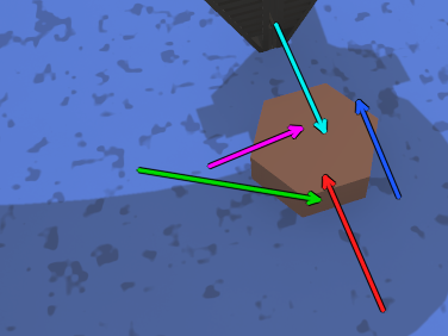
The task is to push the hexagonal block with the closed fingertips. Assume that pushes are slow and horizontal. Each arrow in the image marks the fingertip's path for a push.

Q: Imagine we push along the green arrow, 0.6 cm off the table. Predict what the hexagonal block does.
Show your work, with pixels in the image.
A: The push goes from (139, 170) to (318, 199).
In the image, it goes mostly right.
The center of mass is at (314, 148).
The push's line passes below the center of mass.
Pushing right, below the center of mass, turns it counterclockwise.
Answer: It slides, and turns counterclockwise by about 45° (seen from above).
